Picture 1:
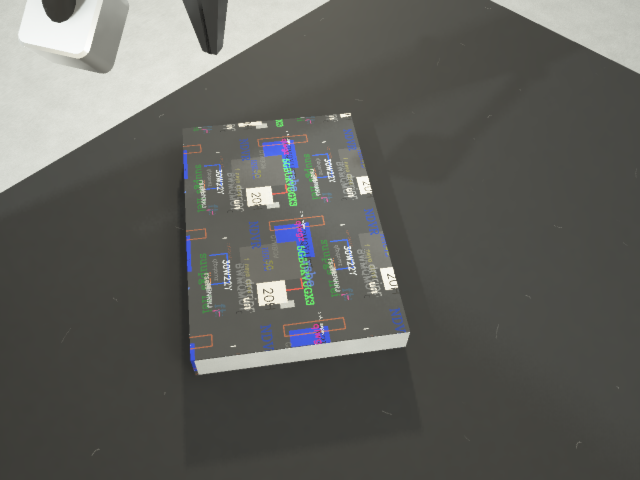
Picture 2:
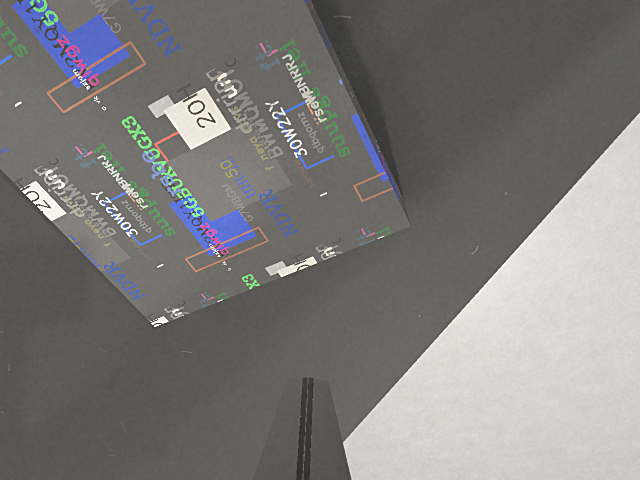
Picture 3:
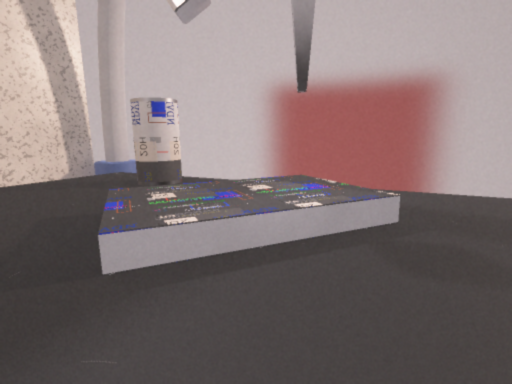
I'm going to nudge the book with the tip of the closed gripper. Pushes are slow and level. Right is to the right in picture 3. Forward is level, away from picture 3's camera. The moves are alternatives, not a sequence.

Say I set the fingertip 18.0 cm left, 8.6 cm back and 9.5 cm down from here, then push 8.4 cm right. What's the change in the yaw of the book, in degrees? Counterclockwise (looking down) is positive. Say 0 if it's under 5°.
6

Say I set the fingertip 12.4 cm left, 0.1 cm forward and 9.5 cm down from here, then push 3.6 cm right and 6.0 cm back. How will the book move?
It slides, and turns counterclockwise by about 15° (seen from above).

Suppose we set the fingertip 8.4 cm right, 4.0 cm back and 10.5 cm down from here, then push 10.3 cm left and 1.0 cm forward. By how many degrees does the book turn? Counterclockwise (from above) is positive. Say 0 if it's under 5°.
11

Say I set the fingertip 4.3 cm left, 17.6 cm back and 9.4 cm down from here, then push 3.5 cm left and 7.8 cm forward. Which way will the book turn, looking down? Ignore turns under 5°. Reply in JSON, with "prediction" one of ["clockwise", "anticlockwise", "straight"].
{"prediction": "clockwise"}

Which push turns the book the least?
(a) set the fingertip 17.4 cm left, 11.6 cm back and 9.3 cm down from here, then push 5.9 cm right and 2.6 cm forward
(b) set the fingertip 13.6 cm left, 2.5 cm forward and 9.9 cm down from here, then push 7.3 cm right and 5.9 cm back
(a)

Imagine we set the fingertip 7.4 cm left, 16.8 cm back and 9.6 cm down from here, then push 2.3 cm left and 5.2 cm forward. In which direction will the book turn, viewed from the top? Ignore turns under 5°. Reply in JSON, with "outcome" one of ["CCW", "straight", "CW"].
{"outcome": "CW"}

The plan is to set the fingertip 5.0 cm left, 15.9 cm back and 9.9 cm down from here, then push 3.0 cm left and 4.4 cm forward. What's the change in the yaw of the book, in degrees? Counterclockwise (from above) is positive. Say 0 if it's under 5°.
-15

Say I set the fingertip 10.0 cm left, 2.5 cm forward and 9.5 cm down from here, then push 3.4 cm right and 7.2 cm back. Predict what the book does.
It slides along with almost no turn.

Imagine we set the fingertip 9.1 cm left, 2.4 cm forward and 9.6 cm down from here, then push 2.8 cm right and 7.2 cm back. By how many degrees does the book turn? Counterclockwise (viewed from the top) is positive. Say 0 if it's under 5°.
0

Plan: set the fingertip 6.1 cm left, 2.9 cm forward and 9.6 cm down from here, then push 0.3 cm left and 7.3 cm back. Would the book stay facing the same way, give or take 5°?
Yes

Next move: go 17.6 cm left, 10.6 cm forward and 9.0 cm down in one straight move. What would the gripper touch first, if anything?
The can

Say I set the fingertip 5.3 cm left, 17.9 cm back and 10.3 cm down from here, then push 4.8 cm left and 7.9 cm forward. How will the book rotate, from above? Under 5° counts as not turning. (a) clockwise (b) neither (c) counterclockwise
a
